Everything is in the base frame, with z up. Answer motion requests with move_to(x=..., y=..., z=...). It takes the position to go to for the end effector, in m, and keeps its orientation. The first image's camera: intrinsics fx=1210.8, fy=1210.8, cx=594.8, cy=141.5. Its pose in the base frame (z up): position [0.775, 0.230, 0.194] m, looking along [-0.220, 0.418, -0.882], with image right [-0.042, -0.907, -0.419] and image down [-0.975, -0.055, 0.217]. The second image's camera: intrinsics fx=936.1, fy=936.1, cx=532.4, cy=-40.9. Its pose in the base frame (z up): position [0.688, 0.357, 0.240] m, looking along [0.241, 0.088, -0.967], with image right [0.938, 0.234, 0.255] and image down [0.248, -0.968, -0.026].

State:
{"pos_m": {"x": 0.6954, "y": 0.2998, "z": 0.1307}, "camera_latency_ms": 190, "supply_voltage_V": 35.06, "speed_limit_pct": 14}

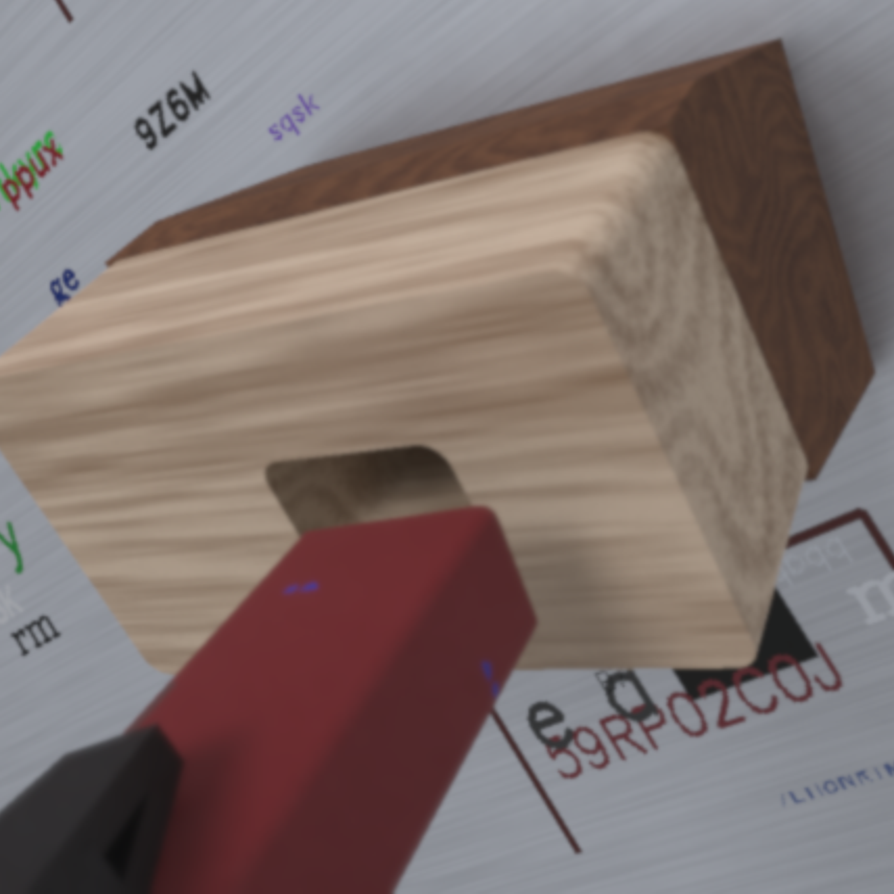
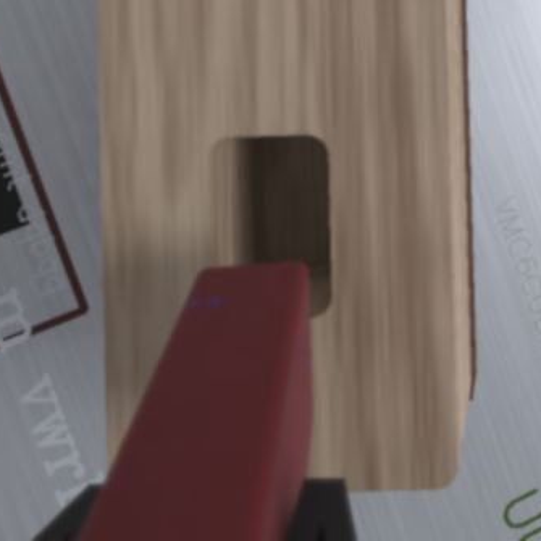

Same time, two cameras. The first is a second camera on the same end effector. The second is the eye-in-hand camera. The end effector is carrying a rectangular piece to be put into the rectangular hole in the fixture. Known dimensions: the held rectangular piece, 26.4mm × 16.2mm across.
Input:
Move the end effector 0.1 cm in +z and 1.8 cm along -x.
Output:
move_to(x=0.6774, y=0.2998, z=0.1317)
